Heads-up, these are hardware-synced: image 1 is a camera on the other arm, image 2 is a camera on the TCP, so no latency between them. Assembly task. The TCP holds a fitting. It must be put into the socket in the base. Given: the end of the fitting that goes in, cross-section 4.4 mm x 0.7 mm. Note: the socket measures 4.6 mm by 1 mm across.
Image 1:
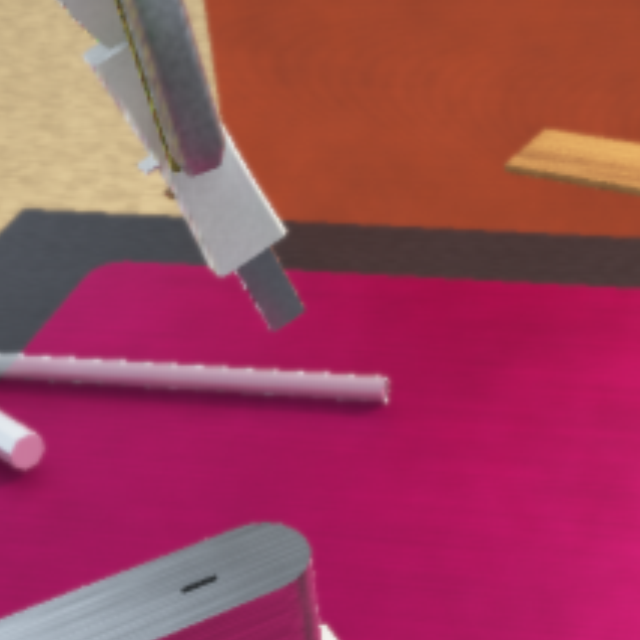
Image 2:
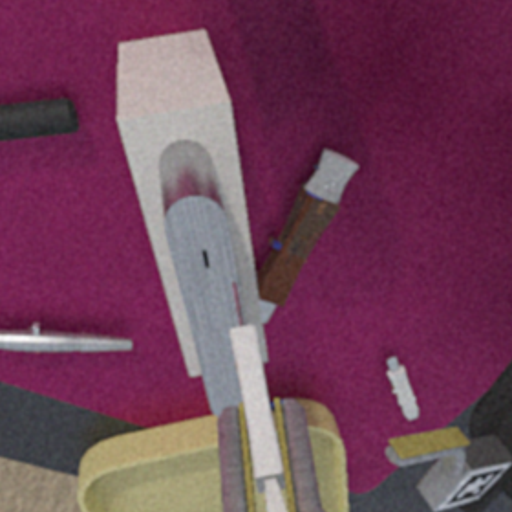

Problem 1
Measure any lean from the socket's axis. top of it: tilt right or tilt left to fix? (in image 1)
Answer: right

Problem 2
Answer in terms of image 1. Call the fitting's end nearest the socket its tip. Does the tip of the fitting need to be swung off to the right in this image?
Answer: No.

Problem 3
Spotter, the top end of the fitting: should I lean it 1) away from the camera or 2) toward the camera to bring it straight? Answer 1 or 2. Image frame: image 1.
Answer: 1

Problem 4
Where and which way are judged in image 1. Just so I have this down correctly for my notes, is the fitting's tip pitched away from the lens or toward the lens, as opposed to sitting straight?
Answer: Away

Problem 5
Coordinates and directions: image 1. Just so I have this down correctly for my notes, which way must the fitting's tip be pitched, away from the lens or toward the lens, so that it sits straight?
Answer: Toward

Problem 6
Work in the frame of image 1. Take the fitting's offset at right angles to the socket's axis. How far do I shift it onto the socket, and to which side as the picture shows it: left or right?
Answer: 14 mm to the left
